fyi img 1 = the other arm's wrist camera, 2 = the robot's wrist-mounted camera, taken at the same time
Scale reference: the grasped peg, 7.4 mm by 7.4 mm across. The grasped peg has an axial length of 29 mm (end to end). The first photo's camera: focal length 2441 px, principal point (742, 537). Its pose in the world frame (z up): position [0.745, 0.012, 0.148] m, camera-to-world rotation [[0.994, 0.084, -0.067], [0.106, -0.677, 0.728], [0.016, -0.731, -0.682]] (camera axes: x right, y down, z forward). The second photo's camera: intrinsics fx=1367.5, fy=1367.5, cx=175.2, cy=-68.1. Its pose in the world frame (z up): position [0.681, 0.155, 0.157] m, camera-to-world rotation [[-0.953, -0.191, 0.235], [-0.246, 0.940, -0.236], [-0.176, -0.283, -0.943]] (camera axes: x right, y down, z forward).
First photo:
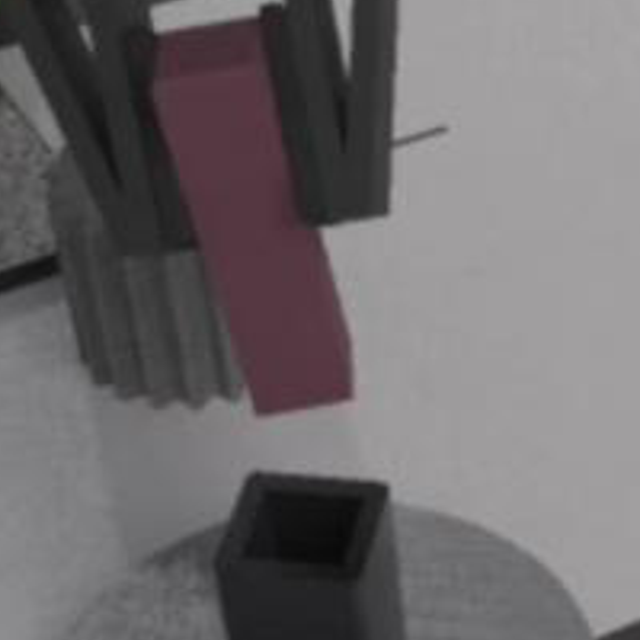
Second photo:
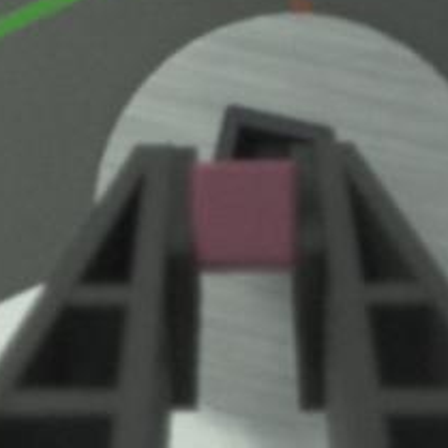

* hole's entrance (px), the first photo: (302, 525)
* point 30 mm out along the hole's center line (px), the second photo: (224, 124)
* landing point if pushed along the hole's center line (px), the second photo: (256, 239)
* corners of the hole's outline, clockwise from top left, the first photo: (265, 487), (364, 495), (341, 564), (239, 556)
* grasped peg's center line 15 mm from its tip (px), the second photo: (245, 224)
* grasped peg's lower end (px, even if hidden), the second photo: (245, 232)
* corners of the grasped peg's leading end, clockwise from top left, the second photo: (209, 196), (280, 196), (282, 269), (210, 269)
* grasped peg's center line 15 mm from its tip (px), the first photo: (256, 218)
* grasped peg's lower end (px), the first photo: (305, 382)
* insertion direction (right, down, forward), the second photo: [0.18, 0.28, 0.94]
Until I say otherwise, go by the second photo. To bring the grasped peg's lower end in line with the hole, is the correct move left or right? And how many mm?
right, 1.2 mm
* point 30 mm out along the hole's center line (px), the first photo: (254, 197)
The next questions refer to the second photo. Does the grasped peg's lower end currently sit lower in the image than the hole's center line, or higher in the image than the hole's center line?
lower
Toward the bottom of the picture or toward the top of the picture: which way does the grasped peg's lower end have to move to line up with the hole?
up
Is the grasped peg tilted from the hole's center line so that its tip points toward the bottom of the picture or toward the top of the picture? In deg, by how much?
up, 2°
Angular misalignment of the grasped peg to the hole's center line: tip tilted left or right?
left
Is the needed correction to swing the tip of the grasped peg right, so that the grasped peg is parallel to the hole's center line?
yes
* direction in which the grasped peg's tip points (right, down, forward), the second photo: [0.05, 0.26, 0.96]
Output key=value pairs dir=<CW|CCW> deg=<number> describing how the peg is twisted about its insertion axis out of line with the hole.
dir=CCW deg=15
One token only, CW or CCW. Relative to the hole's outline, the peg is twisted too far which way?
CCW
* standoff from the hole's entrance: 8.4 mm
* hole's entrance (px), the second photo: (267, 170)
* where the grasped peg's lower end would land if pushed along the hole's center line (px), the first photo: (317, 466)
